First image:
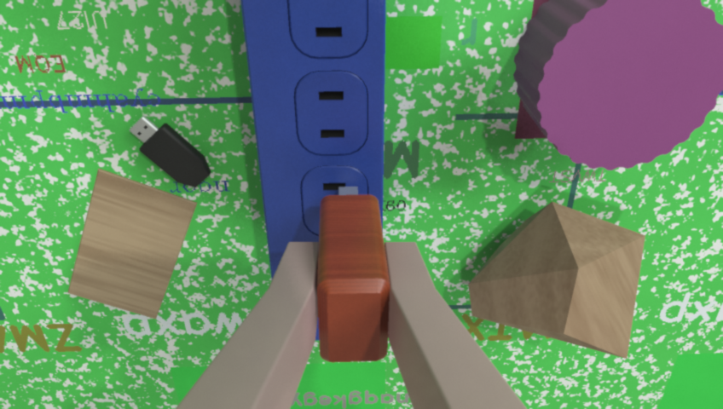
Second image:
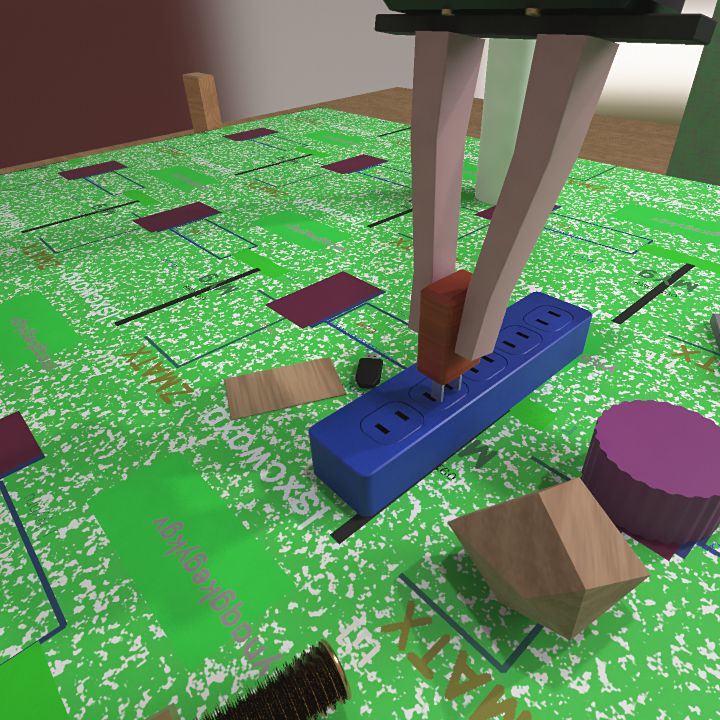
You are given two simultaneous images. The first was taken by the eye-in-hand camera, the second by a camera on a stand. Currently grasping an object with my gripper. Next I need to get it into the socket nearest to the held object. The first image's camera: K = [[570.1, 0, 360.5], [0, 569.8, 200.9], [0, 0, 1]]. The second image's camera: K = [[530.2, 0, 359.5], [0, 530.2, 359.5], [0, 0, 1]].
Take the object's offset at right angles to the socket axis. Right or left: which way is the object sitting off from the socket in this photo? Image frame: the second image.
right
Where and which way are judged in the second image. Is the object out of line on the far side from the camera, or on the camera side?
On the camera side, 2.9 mm.
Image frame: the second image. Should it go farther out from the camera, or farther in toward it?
Farther out from the camera, 2.9 mm.
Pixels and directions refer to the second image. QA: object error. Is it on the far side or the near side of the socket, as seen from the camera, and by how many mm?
Near side, 2.9 mm
